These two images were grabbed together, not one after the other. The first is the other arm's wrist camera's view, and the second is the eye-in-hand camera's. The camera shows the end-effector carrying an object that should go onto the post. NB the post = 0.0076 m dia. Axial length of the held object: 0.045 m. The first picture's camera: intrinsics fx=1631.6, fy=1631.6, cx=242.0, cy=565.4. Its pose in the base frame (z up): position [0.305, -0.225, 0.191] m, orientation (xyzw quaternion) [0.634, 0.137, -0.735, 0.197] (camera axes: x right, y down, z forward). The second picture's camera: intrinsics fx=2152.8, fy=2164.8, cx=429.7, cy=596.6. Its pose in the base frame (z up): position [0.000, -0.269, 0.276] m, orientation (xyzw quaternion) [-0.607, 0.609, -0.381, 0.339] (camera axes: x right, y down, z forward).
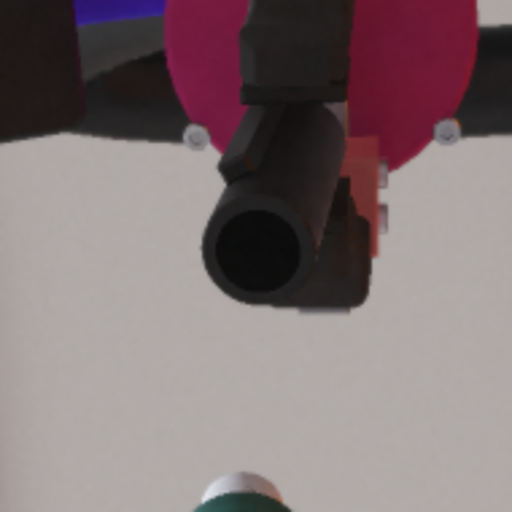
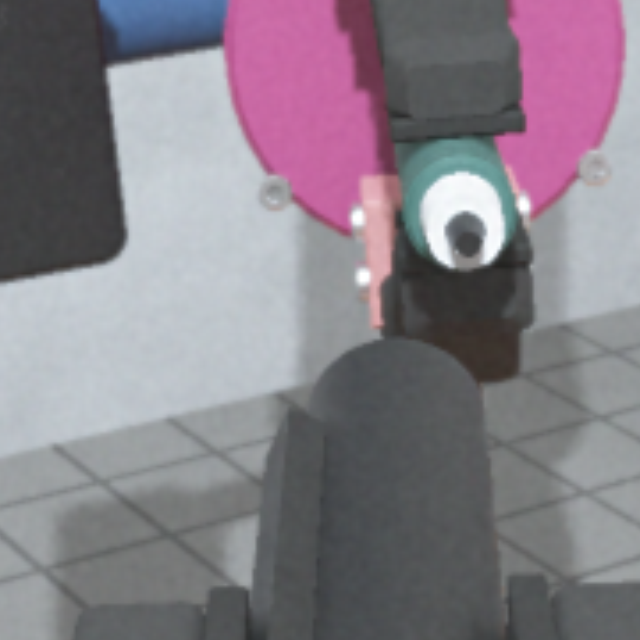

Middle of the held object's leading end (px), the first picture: (258, 251)
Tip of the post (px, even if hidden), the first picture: (242, 485)
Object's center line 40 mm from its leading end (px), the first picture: (294, 155)
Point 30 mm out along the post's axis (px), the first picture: (242, 364)
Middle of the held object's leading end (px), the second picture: (395, 420)
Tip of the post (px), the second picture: (468, 244)
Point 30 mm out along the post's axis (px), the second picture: (490, 334)
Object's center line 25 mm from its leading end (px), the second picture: (397, 599)
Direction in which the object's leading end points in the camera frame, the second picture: [-0.02, -0.49, 0.87]
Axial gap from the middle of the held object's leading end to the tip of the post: 44.0 mm
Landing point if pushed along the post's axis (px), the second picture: (383, 269)
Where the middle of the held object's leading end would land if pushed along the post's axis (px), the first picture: (262, 401)
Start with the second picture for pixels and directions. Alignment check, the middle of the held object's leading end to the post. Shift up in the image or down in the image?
Up
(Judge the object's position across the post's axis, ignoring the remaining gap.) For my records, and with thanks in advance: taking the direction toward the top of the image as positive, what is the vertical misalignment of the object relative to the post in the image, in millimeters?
-2.2 mm
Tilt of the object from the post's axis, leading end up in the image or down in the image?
Up
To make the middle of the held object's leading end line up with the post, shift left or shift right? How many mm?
Right, 7.4 mm
